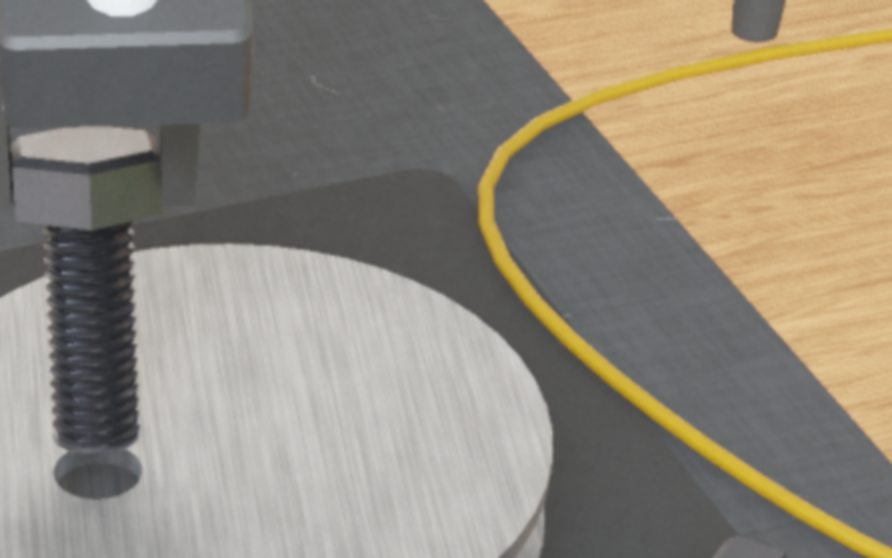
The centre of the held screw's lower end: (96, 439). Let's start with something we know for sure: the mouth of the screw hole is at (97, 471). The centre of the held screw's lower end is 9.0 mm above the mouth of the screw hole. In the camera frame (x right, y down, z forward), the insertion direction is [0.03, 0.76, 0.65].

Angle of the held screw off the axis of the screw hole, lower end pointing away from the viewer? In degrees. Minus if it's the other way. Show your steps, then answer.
Lower end at (96, 439)
50 mm back along its center line: (87, 223)
If it were straight, that would be at (88, 252)
The difference has a component of 36.4 px away from the viewer
At about 2.6 px/mm, that's 36.4 / 2.6 = 14.0 mm
Its top leans asin(14.0 / 50) = 16° that way, so its lower end points toward the viewer
So: -16
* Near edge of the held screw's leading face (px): (97, 454)
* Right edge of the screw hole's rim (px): (142, 469)
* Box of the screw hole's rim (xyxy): [53, 443, 142, 499]
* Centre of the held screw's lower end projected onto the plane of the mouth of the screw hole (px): (97, 471)
